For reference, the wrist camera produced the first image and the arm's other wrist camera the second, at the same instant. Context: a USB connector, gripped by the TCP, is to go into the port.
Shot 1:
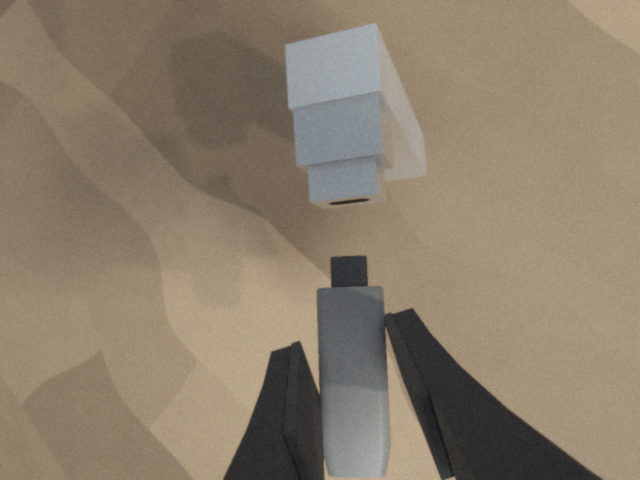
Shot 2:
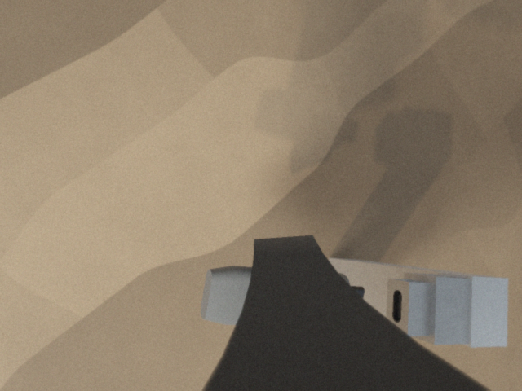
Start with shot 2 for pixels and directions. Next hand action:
Twist the USB connector 13.4 degrees counterclockwise, as seen from its back end. Move the USB connector 1 mm toward the bottom of the picture and 1 mm to the near side. Then slide it straight in.
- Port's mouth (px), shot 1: (348, 201)
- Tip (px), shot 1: (348, 256)
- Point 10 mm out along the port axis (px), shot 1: (351, 245)
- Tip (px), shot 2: (360, 300)
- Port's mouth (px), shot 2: (397, 306)
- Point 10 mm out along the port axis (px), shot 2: (369, 305)
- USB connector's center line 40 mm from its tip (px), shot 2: (231, 295)
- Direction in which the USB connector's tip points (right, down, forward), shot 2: [0.92, 0.12, 0.37]
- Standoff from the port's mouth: 12 mm
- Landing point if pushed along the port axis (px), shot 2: (394, 301)
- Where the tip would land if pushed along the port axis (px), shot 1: (344, 203)
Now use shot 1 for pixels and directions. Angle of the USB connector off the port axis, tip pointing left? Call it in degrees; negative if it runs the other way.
-1.5
